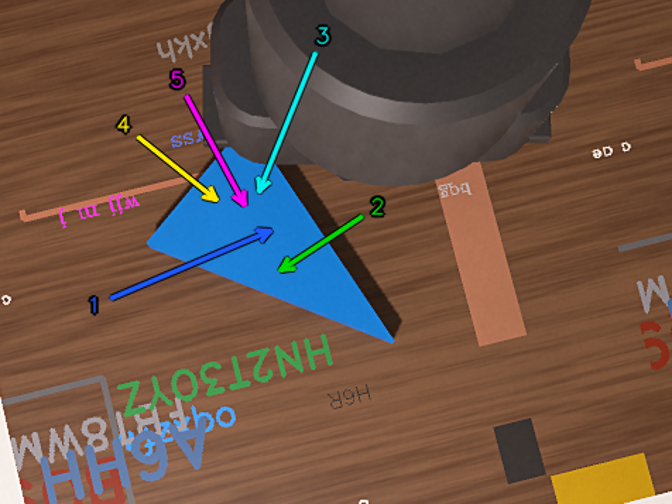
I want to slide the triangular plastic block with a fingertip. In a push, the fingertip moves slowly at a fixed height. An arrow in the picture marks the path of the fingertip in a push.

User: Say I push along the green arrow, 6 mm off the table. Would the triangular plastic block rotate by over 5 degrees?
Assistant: Yes.
